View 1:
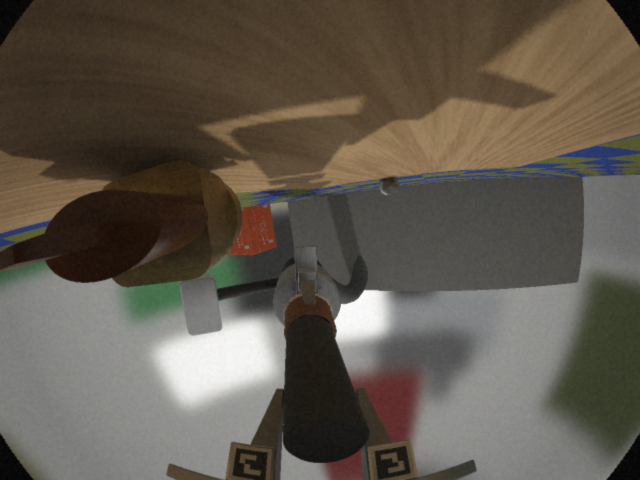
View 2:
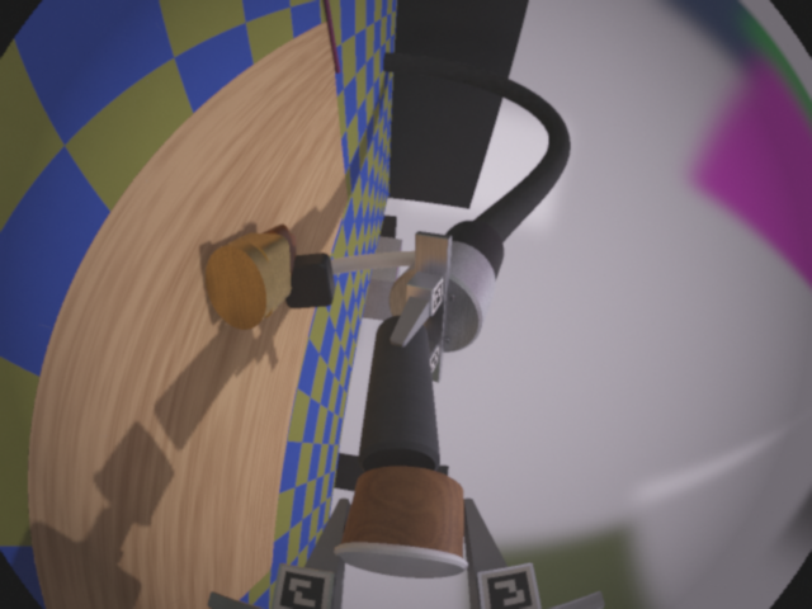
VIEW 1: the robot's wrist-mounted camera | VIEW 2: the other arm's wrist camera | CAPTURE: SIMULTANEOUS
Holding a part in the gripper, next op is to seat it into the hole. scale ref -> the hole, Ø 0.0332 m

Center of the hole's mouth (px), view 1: [310, 333]
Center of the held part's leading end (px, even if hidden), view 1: [309, 335]
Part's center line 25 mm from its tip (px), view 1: [312, 355]
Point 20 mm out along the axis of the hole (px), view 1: [313, 350]
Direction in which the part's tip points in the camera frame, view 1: [-0.11, -0.08, 0.99]
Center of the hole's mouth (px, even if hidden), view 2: [409, 491]
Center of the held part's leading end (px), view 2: [399, 467]
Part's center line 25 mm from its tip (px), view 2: [399, 418]
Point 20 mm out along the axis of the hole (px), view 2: [415, 448]
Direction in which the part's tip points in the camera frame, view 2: [0.00, 0.47, -0.88]
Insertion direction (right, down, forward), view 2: [-0.11, 0.47, -0.88]
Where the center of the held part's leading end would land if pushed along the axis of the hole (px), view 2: [395, 488]
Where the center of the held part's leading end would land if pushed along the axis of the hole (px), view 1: [308, 328]

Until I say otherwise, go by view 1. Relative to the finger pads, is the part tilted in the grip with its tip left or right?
Left

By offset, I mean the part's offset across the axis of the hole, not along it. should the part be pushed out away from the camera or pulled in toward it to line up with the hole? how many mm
pushed out away from the camera, 5.2 mm

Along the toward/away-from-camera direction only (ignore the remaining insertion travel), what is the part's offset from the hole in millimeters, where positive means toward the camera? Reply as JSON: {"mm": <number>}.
{"mm": 5.2}

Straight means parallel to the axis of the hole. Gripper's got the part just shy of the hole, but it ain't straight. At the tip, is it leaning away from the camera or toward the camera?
Away

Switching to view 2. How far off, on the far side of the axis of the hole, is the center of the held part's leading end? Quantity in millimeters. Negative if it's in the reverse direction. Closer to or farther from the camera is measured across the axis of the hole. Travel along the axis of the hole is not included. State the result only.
-0.9
